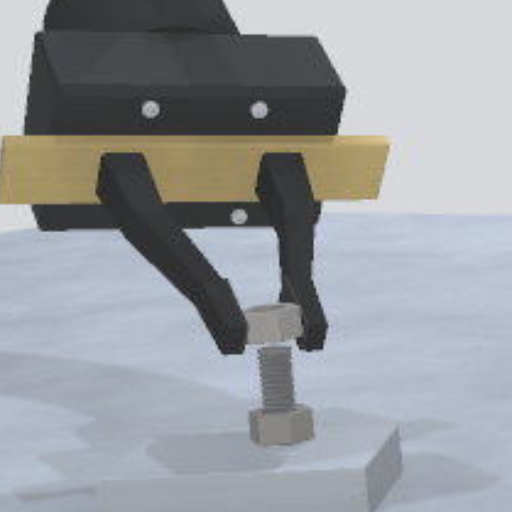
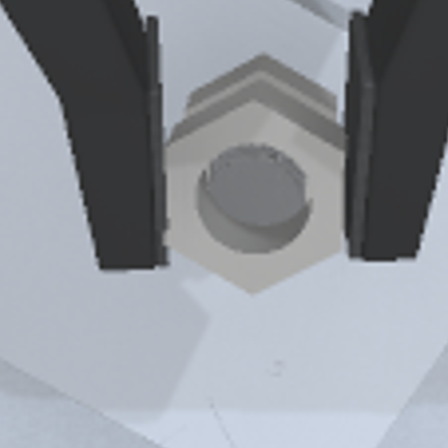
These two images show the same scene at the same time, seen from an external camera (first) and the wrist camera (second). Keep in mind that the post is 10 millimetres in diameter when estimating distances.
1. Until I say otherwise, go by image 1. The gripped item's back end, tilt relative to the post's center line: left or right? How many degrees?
left, 2.3°

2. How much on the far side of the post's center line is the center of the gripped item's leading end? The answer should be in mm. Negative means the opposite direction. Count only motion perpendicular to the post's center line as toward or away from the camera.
+3.9

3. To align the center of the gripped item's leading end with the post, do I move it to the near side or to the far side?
near side

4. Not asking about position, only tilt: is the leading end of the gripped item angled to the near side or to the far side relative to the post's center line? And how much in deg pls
far side, 0.7°

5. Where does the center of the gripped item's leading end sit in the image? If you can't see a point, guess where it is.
(271, 338)

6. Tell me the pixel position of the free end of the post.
(274, 348)

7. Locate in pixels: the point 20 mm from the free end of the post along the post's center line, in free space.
(267, 277)

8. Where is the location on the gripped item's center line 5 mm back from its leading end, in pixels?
(268, 321)

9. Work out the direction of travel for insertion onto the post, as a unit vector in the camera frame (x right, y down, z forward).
[0.07, 0.98, 0.20]

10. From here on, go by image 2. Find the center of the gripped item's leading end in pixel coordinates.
(260, 172)

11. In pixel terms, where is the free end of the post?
(254, 204)

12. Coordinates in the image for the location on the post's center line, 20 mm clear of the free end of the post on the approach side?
(245, 274)

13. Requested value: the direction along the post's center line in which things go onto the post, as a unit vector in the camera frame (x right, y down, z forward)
[0.11, -0.47, 0.88]

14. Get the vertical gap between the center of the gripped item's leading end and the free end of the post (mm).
2.2 mm

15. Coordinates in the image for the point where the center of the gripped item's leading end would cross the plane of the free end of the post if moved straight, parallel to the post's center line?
(261, 166)

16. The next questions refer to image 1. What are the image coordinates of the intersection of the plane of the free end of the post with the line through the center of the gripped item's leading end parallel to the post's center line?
(272, 346)

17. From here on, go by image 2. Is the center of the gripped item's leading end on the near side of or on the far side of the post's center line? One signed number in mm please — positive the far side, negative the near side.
-3.9

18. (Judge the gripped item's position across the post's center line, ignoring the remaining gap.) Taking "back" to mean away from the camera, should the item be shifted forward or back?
back
